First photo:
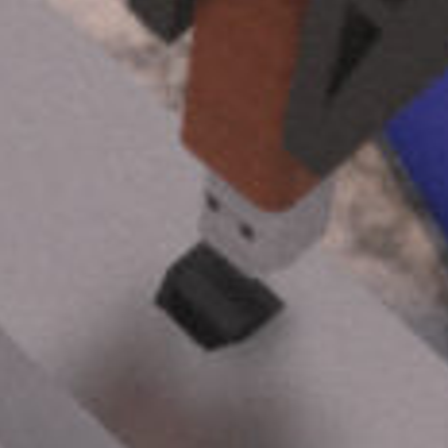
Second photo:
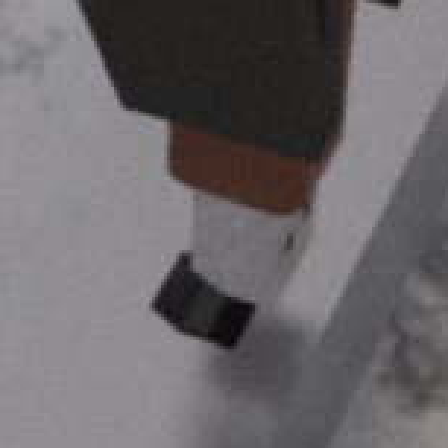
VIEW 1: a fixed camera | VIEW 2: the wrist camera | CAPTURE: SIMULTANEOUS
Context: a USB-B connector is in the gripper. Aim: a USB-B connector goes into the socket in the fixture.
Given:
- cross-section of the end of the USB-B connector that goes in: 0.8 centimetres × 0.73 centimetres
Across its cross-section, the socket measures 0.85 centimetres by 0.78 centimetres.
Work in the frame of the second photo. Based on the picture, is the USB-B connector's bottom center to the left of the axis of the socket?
No
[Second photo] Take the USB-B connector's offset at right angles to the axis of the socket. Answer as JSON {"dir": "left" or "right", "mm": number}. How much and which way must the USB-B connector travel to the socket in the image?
{"dir": "left", "mm": 3.2}
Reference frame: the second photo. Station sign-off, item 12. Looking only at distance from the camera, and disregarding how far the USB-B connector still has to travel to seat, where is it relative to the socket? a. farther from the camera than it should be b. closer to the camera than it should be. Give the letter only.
b
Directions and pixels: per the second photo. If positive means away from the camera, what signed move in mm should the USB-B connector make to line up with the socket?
+1.5 mm
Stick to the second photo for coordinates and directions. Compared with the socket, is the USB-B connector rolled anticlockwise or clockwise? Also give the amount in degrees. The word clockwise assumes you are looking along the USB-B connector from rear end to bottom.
0.7° anticlockwise
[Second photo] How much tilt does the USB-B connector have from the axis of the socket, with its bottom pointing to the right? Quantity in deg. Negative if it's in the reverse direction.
-3.7
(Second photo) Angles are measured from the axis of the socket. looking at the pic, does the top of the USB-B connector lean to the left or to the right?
right
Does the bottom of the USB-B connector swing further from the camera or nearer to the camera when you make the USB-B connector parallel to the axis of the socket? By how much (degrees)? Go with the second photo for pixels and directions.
4.2° further
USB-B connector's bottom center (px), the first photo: (256, 231)
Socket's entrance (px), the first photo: (214, 297)
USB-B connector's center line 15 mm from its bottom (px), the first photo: (273, 119)
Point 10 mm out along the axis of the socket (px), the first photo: (230, 237)
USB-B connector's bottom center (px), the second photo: (249, 260)
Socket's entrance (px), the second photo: (210, 294)
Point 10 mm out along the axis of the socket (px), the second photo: (205, 219)
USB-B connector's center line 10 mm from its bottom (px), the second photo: (254, 173)
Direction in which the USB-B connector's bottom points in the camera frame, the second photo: [-0.09, 0.67, 0.73]
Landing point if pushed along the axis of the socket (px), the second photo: (252, 307)
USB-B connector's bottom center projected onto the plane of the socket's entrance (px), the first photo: (245, 270)
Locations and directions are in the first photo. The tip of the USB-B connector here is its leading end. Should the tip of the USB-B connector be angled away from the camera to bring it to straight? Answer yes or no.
yes
